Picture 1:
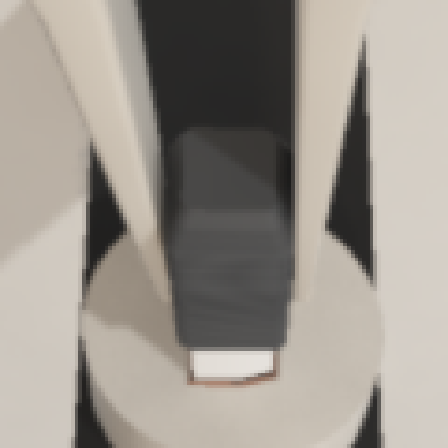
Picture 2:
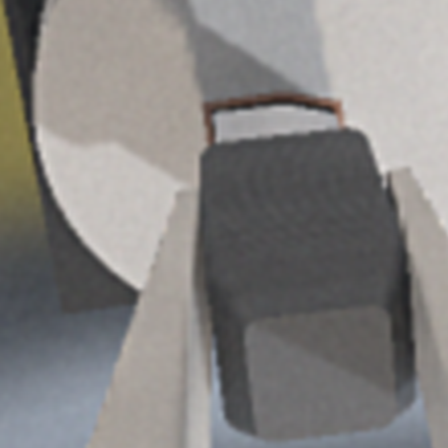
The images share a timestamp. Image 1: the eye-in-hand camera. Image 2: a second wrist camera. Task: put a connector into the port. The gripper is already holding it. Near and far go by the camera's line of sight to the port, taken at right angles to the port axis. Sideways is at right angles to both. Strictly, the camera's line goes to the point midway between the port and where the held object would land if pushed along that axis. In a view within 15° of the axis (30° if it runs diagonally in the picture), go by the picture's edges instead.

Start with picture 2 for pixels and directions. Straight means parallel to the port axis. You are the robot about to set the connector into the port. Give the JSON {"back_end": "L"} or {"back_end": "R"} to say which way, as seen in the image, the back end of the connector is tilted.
{"back_end": "L"}

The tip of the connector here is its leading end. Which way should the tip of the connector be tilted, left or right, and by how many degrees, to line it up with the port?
Left, 4.2 degrees

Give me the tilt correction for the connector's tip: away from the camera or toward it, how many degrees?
Away from the camera, 3.1°

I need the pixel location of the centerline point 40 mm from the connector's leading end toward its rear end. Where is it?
(312, 324)

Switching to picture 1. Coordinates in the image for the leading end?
(233, 348)

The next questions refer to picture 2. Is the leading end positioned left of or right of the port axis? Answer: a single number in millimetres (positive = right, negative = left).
0.0

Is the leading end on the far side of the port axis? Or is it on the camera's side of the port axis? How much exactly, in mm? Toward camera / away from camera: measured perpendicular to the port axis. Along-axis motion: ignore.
0.0 mm

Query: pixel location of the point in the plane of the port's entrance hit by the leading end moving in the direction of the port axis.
(278, 152)

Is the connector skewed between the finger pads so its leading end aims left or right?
Left

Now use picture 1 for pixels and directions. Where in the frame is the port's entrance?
(233, 351)

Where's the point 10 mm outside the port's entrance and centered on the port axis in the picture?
(236, 319)

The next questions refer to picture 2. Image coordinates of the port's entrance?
(278, 151)

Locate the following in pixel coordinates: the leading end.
(279, 154)

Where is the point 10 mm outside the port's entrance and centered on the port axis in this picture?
(289, 180)

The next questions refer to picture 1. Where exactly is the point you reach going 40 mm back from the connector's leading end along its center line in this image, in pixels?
(230, 210)

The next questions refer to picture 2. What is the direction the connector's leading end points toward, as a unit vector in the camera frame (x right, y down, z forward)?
[-0.09, -0.47, 0.88]

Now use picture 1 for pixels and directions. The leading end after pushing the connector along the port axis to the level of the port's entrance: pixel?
(233, 351)
